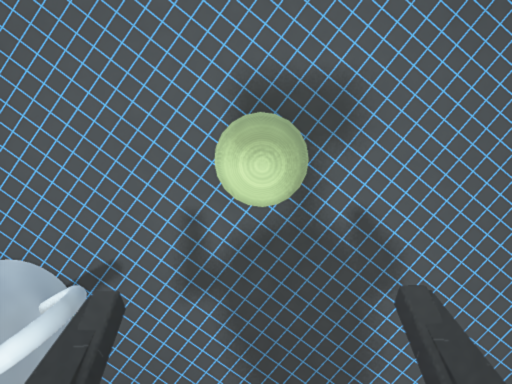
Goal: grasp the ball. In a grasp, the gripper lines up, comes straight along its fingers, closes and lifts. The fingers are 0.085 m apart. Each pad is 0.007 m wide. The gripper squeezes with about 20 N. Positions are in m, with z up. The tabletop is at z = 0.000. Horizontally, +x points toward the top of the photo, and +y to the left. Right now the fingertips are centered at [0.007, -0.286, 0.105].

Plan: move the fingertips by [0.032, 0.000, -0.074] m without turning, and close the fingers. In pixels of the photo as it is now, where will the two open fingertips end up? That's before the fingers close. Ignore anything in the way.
[174, 170] and [342, 167]

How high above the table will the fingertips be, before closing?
0.030 m

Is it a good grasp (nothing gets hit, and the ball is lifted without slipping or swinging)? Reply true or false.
true

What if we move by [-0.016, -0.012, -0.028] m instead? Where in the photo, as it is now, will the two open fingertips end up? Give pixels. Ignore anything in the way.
[182, 304] and [396, 300]

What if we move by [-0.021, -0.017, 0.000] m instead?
[180, 361] and [444, 356]
